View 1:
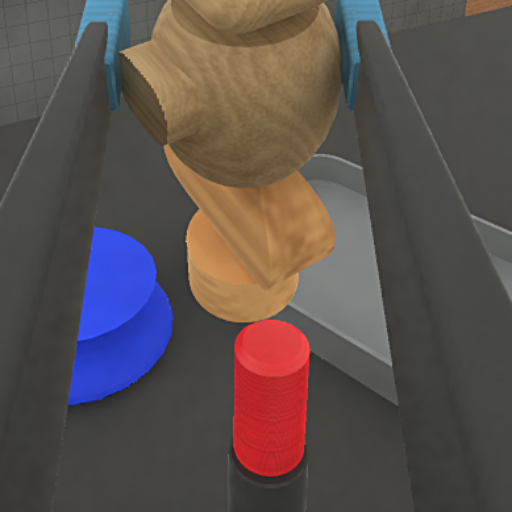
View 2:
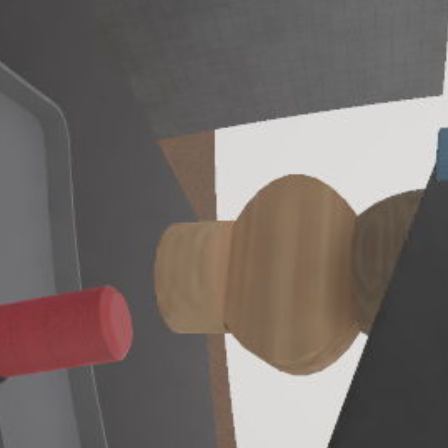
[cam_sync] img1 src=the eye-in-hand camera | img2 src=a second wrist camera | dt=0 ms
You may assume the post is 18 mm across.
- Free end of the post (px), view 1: [272, 341]
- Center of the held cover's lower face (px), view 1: [243, 275]
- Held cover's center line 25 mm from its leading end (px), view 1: [243, 203]
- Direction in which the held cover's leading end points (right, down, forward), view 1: [0.01, 0.79, 0.61]
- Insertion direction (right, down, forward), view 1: [0.00, 0.91, 0.42]
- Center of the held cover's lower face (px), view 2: [178, 278]
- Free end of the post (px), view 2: [121, 321]
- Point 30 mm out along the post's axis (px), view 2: [240, 302]
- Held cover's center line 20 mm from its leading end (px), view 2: [258, 276]
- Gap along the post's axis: 1.6 cm
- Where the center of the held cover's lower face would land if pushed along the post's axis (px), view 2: [114, 289]
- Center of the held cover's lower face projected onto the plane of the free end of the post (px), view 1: [243, 328]

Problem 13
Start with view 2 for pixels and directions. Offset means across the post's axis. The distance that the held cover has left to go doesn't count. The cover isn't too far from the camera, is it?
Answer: No, it isn't.

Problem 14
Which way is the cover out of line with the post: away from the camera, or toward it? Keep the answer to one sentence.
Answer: It is out of line toward the camera.

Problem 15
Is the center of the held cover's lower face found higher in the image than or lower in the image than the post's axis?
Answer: Higher

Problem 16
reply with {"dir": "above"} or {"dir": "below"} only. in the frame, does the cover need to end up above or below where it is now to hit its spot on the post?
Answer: {"dir": "below"}

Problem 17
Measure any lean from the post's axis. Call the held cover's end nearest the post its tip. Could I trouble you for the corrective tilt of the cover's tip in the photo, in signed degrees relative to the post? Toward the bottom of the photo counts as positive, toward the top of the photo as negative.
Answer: +8°

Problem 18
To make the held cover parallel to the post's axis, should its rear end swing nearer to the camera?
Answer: No

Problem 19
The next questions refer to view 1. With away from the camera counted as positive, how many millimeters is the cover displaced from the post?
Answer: 4 mm
